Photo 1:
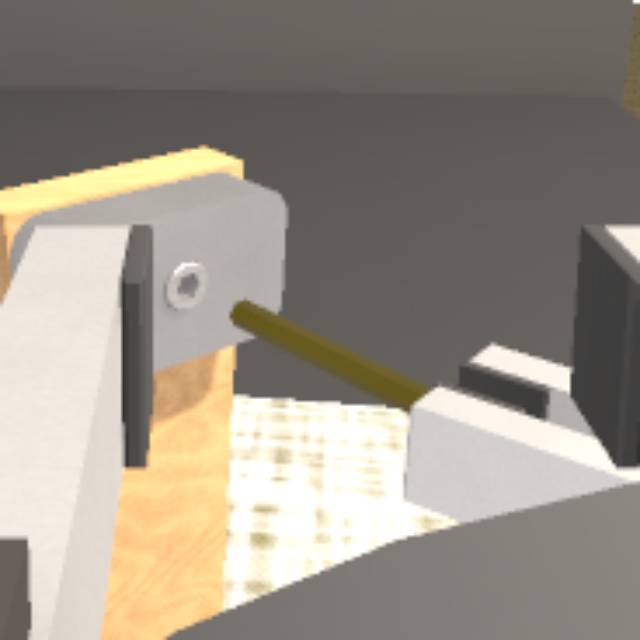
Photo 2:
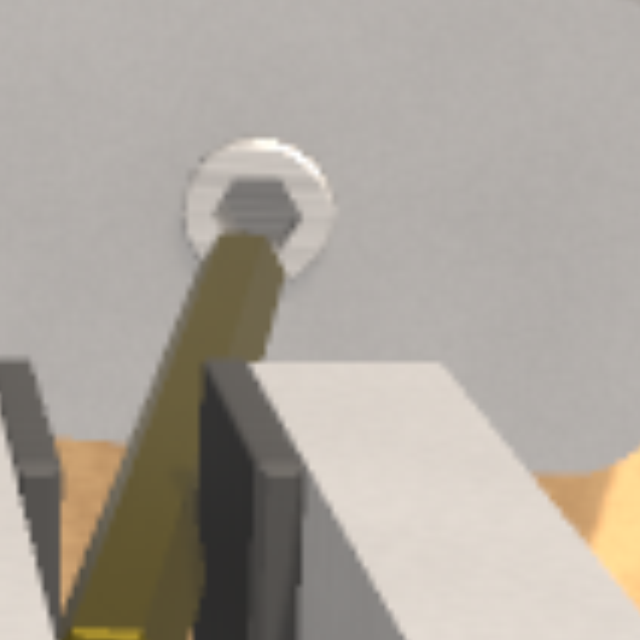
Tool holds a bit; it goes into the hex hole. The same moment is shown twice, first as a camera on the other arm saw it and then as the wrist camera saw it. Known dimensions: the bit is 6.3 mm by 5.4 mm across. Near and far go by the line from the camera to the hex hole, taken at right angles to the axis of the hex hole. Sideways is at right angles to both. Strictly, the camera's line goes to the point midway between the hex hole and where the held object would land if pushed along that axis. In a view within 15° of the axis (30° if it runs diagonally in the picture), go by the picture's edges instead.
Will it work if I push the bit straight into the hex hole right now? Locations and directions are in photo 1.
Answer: Yes. It's lined up and straight, so push it straight in.
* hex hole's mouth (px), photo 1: [188, 287]
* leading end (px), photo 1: [239, 312]
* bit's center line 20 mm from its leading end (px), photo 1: [303, 344]
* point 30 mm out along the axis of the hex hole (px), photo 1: [279, 332]
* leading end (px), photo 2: [241, 269]
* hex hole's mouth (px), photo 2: [256, 215]
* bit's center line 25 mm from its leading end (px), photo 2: [210, 365]
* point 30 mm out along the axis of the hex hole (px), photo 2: [223, 315]
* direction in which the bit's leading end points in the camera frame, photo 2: [0.23, -0.21, 0.95]
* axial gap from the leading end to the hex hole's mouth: 17.1 mm
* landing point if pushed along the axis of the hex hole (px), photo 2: [259, 215]
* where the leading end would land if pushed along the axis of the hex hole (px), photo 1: [188, 287]
